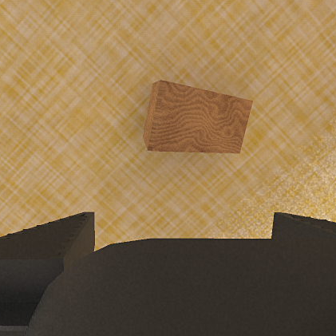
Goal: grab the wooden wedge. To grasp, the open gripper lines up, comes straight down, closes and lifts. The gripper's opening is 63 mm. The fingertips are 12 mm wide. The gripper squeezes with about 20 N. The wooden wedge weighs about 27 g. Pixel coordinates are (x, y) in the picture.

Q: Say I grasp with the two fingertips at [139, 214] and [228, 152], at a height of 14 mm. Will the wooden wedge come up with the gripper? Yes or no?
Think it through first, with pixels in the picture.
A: Way in: clear.
The fingers overlap it by 3 mm from their tips.
They meet a corner or a slope.
That's too steep for friction to hold.
Answer: No
